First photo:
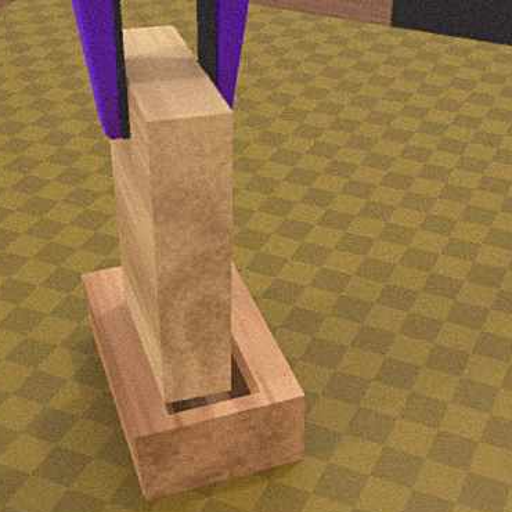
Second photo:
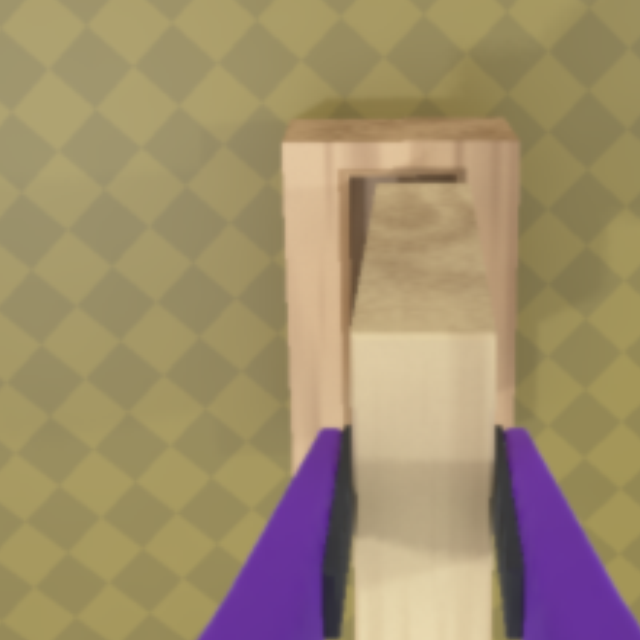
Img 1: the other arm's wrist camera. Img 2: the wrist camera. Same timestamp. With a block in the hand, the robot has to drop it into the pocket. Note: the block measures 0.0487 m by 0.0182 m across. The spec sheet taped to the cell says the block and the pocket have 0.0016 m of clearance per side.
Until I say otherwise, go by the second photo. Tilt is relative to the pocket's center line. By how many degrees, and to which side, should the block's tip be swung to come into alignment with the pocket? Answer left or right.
3 degrees, left
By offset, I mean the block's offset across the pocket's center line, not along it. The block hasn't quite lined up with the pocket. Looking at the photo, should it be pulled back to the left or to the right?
It should be pulled back to the left.
